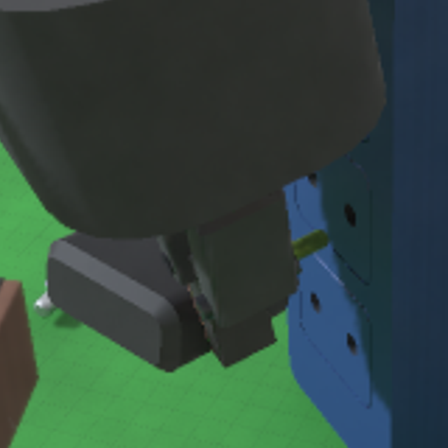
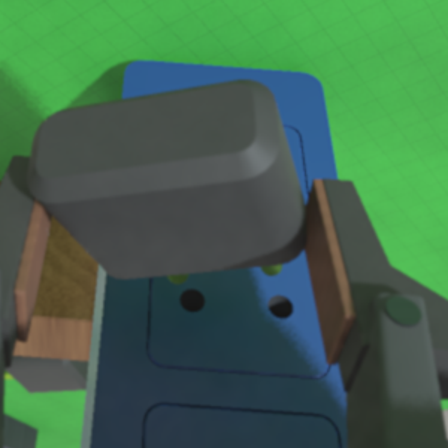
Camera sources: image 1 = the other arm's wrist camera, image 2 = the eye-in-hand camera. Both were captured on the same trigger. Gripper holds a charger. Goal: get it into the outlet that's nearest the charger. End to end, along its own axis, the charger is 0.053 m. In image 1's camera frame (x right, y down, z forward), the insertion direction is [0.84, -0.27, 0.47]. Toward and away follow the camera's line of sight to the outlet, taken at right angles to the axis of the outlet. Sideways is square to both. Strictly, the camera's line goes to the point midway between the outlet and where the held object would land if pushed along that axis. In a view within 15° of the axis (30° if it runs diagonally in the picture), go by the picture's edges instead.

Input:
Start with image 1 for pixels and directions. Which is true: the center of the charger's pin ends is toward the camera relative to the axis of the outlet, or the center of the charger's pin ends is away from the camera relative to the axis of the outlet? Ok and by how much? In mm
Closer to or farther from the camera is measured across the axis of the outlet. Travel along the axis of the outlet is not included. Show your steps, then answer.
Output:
Image 1: tip at [290, 221], outlet at [330, 195]
Image 2: tip at [224, 270], outlet at [236, 303]
Let g be the gap along the axis, d the offset away from image 1's camera, and s the offset downward in image 1
s ≈ 3.1 mm
In image 1 it looks 10.1 mm out along the axis: 0.92 g + 0.38 d = 10.1
In image 2 it looks -4.3 mm across the axis (right is positive): 0.57 d - 0.82 s = -4.3
Solving: g = 12.3 mm, d = -3.1 mm
So: Toward, 3.1 mm
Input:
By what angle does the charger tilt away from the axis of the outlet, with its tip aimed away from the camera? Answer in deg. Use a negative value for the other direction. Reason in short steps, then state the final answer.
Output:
If it were straight, the charger would be seen about 70° from end-on
It's seen about 48° from end-on
Its back end leans 70 - 48 = 22° toward the camera, so its tip points away from the camera
So: 22
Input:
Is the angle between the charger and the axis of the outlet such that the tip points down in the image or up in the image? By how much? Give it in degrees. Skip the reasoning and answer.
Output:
Up, 6°
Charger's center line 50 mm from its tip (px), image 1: [115, 303]
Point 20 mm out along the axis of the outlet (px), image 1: [249, 218]
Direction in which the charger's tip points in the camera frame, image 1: [0.58, -0.32, 0.75]
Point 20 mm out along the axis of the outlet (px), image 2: [253, 256]
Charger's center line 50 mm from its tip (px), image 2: [149, 143]
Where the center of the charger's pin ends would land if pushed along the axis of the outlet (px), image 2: [216, 298]
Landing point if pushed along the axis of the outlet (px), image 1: [339, 206]
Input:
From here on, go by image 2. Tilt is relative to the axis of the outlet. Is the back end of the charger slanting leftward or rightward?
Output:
It slants leftward.
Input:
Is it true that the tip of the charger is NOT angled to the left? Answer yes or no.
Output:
yes
